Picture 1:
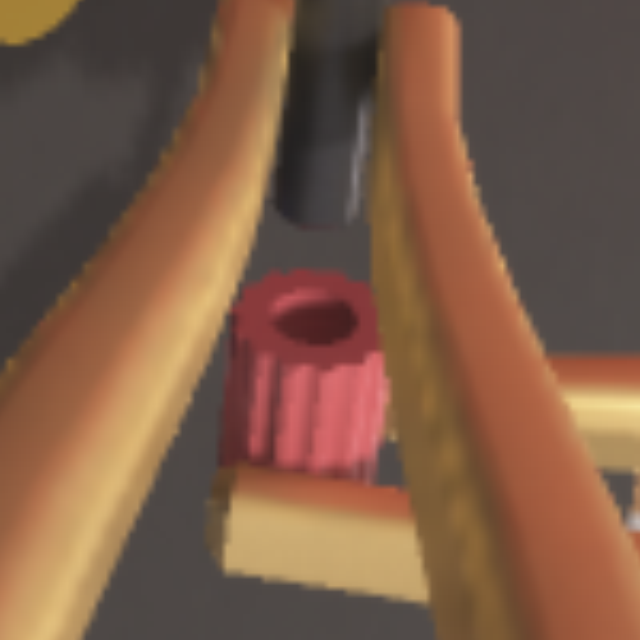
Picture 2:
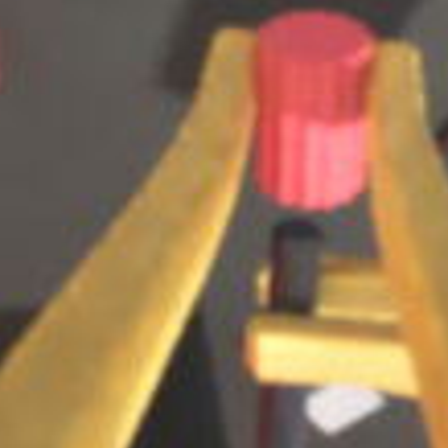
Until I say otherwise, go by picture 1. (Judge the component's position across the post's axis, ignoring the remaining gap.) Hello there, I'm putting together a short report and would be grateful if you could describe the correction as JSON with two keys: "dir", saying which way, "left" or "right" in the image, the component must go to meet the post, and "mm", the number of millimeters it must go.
{"dir": "left", "mm": 1}
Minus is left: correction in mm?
-1 mm
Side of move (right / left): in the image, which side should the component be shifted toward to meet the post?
Left
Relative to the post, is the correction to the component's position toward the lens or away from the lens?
Away from the lens
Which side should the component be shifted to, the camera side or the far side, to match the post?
The far side, 1 mm.
